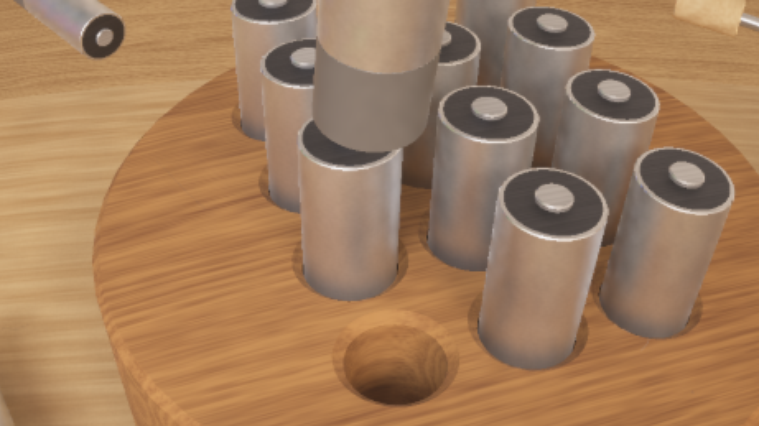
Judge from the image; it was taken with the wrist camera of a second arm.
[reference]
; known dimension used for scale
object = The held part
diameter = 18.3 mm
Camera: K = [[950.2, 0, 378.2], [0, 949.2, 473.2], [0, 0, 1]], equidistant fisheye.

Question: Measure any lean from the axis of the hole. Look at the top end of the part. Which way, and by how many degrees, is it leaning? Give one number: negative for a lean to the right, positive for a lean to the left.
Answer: -5°

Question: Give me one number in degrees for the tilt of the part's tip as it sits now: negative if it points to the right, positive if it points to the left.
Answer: +5°

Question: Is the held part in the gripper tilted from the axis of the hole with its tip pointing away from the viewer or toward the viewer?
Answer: away

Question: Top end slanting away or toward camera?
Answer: toward

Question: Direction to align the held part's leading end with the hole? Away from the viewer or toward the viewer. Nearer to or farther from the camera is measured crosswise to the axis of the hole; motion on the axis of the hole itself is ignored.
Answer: toward

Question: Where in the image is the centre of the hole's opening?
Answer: [395, 356]

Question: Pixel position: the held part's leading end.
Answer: [369, 114]

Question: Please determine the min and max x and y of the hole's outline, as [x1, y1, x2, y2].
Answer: [343, 317, 448, 398]

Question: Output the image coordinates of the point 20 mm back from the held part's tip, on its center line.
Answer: [382, 14]

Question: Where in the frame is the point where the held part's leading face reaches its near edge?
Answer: [367, 153]

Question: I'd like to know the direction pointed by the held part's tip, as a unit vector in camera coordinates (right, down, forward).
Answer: [-0.10, 0.44, 0.89]

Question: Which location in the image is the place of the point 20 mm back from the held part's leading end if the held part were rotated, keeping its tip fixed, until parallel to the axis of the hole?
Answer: [371, 5]

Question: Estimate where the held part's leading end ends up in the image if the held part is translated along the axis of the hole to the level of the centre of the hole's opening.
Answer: [366, 289]
